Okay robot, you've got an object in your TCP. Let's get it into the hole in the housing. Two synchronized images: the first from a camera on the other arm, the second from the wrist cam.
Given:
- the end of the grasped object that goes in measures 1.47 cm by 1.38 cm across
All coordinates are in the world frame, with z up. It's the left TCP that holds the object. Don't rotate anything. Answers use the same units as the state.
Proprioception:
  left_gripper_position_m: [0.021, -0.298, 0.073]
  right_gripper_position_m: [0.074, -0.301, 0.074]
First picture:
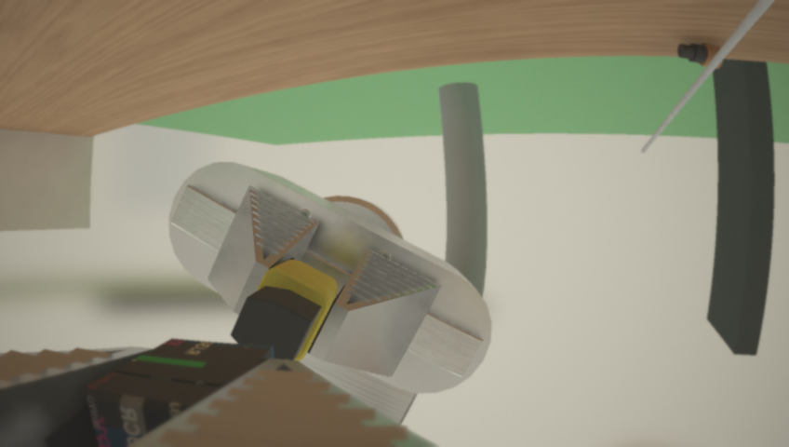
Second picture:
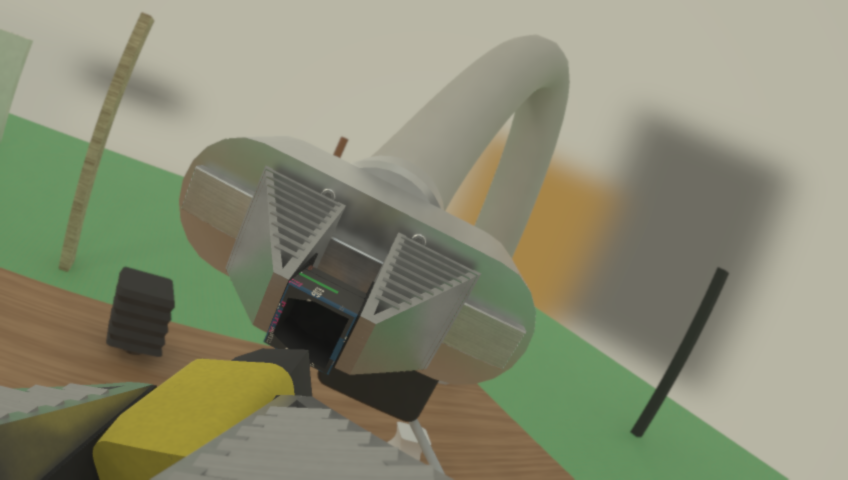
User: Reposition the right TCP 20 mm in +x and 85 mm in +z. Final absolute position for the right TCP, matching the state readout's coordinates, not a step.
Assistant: [0.094, -0.301, 0.159]
